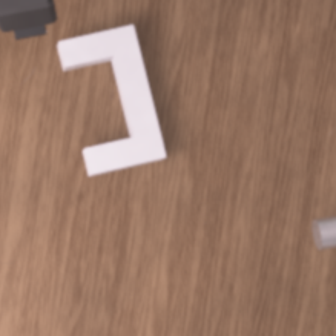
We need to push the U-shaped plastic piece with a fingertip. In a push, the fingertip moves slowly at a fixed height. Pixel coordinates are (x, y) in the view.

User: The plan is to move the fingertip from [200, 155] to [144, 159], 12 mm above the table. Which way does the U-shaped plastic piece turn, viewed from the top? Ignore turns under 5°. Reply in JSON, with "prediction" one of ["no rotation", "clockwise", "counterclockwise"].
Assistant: {"prediction": "clockwise"}

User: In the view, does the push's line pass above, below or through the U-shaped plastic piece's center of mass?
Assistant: Below it

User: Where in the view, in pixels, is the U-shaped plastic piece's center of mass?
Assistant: [119, 98]

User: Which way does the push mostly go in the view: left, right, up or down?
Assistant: left
